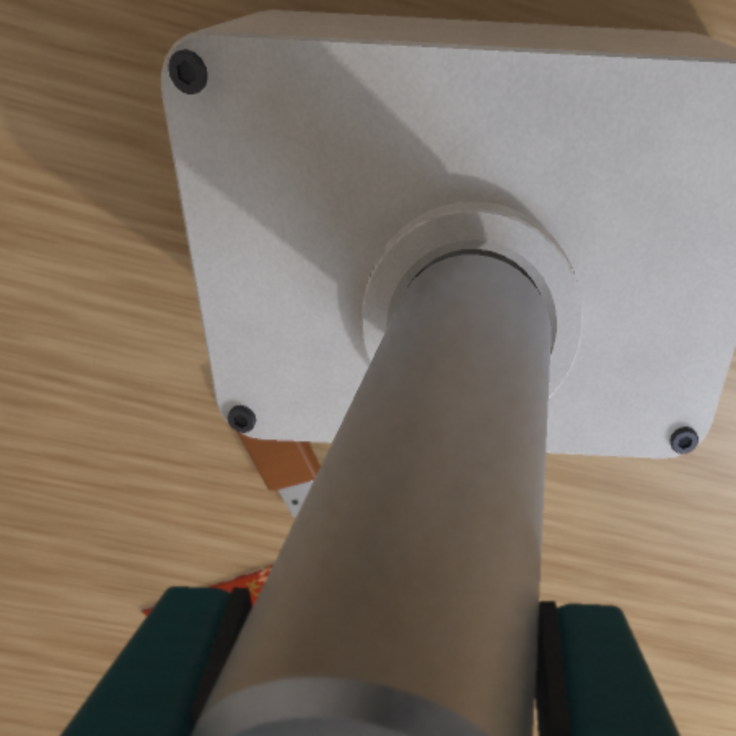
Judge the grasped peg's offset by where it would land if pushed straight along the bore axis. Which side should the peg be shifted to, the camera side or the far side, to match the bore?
The far side, 3.0 mm.
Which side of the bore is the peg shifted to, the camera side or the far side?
The camera side, 3.0 mm.
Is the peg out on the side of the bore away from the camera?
No
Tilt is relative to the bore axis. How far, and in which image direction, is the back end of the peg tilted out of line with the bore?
6° to the left
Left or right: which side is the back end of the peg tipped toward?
Left
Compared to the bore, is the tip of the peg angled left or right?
Right.
